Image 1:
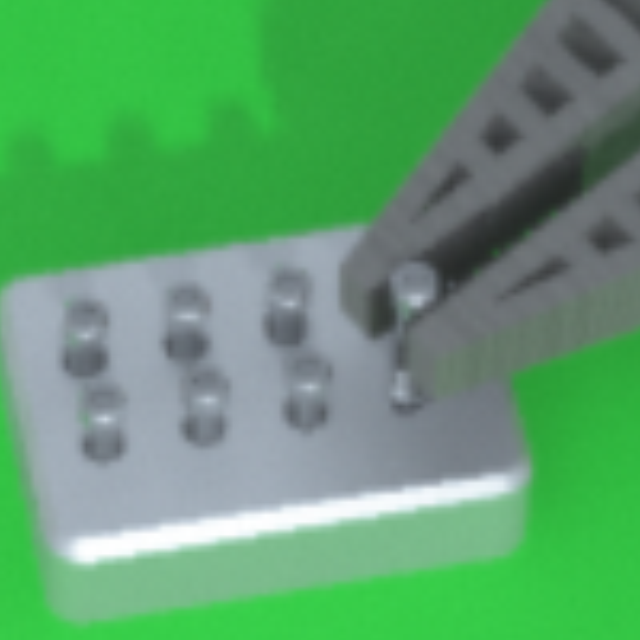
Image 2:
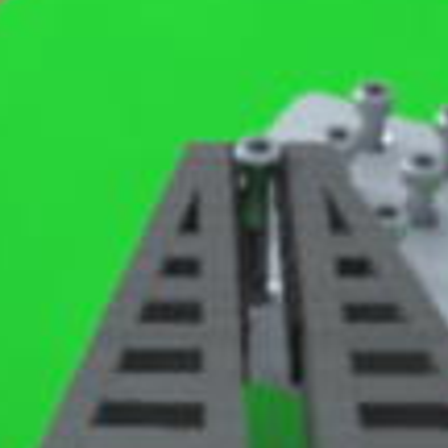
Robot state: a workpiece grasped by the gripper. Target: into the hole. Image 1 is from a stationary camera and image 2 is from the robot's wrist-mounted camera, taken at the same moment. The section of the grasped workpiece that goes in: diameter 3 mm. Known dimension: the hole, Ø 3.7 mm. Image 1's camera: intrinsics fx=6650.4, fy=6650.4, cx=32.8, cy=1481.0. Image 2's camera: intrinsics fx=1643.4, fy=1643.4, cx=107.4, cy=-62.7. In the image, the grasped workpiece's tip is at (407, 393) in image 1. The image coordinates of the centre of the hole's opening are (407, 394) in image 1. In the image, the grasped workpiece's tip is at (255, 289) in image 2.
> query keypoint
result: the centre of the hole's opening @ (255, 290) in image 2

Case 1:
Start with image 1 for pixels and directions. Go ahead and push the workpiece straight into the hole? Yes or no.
Yes. It's lined up and straight, so guide it straight in.
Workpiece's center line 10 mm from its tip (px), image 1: (411, 332)
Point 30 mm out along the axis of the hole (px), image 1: (419, 208)
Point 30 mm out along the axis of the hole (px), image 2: (261, 47)
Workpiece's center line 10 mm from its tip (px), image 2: (257, 213)
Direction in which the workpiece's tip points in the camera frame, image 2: [0.02, 0.87, 0.49]
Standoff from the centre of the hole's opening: 0.2 mm
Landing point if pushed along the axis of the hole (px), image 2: (255, 290)
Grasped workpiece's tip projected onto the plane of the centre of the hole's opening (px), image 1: (407, 394)
